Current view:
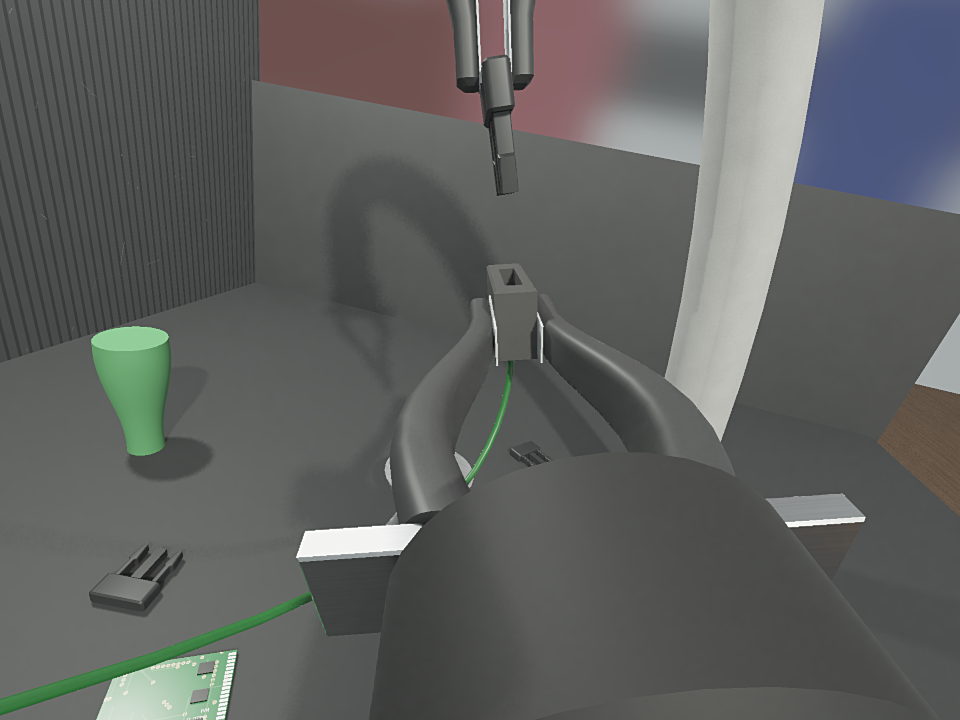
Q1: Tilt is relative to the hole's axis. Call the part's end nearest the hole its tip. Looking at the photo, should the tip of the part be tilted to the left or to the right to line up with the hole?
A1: To the left.
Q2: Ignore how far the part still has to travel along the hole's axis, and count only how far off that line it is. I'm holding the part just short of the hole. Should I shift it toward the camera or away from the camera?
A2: I should shift it toward the camera.
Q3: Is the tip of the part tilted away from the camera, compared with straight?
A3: No
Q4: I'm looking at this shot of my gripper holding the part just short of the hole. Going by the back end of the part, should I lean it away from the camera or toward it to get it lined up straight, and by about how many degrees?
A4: Toward the camera, 4°
